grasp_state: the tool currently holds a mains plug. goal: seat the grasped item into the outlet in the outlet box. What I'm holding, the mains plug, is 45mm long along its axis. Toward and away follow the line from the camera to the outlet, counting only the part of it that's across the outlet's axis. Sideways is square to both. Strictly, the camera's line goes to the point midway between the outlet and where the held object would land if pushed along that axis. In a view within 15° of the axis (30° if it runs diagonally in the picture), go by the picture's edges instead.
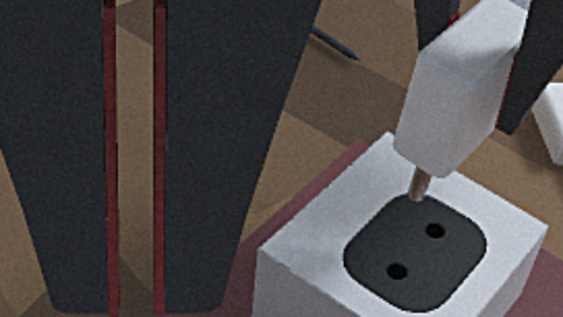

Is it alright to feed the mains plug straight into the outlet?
No. Tilt the mains plug's top 4° left, pivoting on its lower end. Move the mains plug 0.0013 m farther from the camera. Then push it straight in.
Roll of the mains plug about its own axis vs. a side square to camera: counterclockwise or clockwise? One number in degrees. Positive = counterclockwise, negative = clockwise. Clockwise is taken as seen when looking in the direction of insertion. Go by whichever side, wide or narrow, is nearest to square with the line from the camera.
-19
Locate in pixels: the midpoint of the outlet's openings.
[416, 249]
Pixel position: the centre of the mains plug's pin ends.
[436, 175]
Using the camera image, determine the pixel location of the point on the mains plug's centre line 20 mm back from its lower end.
[456, 118]
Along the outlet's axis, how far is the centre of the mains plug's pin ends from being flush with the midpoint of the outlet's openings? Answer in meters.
0.0307 m
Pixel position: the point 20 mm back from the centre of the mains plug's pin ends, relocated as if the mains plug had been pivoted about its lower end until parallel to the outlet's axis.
[451, 116]
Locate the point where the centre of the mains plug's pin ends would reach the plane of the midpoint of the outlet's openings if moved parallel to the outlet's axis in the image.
[415, 253]
